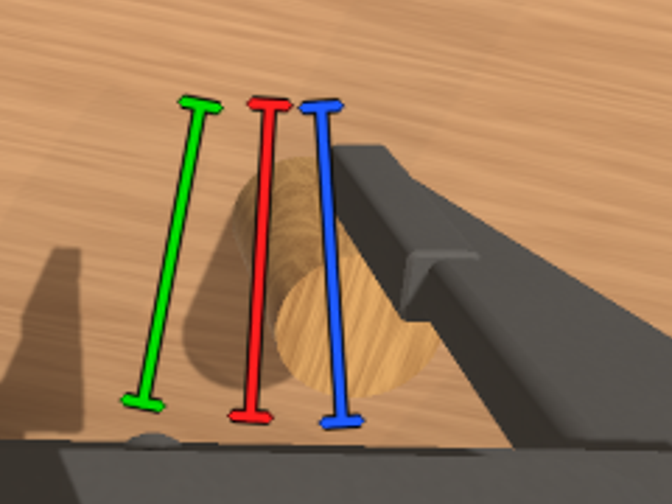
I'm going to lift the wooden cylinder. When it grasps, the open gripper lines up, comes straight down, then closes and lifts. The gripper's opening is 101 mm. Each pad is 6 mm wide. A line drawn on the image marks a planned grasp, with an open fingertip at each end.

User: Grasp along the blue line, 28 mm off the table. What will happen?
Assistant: It's held firmly, and lifts cleanly.
